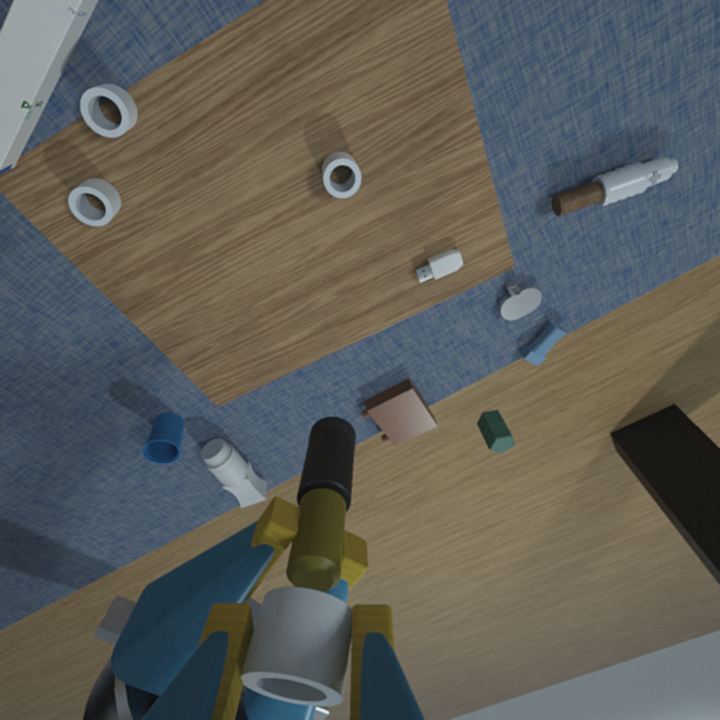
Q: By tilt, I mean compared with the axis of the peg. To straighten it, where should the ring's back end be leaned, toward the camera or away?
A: It should be leaned toward the camera.
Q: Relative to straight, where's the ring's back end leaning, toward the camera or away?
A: It's leaning away from the camera.
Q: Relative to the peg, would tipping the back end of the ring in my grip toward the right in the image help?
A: Yes
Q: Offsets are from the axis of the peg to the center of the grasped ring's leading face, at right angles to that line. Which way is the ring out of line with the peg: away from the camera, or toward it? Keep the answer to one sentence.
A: It is out of line toward the camera.
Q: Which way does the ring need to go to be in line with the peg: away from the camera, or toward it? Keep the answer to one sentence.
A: It needs to go away from the camera.
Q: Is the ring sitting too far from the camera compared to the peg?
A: No
